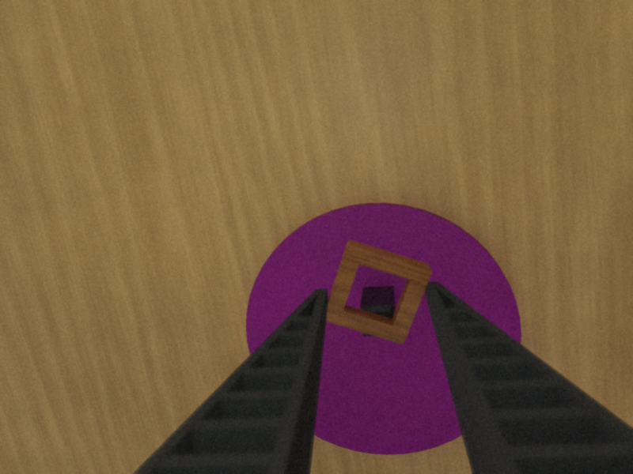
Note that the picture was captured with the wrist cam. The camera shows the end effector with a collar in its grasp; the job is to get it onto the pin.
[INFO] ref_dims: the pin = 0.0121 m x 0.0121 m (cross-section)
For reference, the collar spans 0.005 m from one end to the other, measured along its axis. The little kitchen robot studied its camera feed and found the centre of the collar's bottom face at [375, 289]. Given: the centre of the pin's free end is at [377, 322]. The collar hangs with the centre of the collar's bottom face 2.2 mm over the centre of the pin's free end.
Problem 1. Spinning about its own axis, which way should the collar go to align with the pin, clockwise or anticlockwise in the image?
It should go anticlockwise.

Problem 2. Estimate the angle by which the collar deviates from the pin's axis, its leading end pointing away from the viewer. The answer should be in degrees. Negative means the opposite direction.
-2

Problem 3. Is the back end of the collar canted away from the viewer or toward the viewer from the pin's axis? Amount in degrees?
Away, 2°

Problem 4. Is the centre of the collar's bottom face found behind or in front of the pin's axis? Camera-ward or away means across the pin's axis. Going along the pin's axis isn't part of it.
In front

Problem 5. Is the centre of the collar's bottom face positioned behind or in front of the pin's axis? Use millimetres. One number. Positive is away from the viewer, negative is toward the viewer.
-13.6

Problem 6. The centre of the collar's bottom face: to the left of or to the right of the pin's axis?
Left

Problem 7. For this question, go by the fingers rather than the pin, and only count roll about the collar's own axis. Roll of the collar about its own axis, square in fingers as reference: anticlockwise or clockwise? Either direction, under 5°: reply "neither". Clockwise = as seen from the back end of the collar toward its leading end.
Clockwise

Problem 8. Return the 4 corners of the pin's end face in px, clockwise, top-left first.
[364, 312], [389, 311], [390, 333], [366, 334]

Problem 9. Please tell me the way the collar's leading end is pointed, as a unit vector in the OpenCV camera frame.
[0.08, -0.29, 0.95]

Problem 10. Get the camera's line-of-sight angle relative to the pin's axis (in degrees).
25°

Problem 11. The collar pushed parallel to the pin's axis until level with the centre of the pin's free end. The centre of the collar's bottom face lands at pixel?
[376, 287]

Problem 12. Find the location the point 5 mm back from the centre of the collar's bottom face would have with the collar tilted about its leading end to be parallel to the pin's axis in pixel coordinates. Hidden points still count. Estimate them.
[375, 294]

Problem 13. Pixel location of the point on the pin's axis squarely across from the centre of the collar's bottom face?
[377, 325]

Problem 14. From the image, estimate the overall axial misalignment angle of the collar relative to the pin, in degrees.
4°
